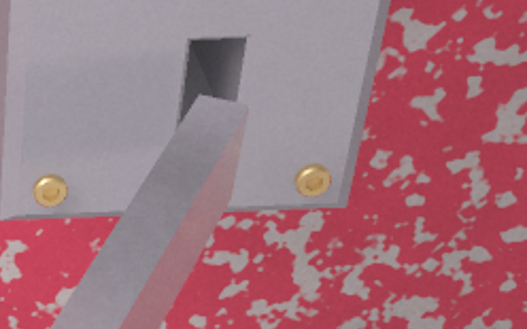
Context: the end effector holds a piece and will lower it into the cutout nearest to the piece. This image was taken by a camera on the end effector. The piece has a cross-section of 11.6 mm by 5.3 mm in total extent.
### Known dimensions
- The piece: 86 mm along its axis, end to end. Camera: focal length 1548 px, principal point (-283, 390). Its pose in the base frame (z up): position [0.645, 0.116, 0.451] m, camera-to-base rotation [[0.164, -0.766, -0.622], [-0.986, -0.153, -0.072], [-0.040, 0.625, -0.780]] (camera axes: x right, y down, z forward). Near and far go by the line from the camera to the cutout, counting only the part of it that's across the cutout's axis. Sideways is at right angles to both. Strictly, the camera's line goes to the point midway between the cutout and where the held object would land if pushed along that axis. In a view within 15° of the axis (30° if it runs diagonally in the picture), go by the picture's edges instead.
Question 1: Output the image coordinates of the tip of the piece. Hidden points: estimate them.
(217, 144)
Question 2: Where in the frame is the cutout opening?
(212, 91)
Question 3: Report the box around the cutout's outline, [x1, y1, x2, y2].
[178, 39, 247, 140]
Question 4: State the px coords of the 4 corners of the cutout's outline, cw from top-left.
(191, 42), (247, 39), (232, 138), (178, 140)
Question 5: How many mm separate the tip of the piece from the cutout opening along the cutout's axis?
11.8 mm
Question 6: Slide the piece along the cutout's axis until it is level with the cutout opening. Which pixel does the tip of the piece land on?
(195, 92)
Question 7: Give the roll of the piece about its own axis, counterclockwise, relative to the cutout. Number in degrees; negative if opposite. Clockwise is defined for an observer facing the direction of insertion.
-2
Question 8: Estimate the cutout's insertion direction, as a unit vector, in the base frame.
[0.00, 0.00, -1.00]
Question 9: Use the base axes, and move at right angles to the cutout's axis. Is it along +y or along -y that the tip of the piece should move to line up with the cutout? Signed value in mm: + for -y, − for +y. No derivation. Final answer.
+1.8
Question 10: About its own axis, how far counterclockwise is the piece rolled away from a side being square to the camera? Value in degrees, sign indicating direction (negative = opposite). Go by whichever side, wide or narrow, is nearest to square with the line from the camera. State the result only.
+17
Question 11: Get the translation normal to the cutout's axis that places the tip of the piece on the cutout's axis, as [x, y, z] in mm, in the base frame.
[0.5, -1.8, 0.0]
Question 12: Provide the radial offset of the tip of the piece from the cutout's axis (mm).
1.9 mm
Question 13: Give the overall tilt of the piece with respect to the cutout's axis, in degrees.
27°
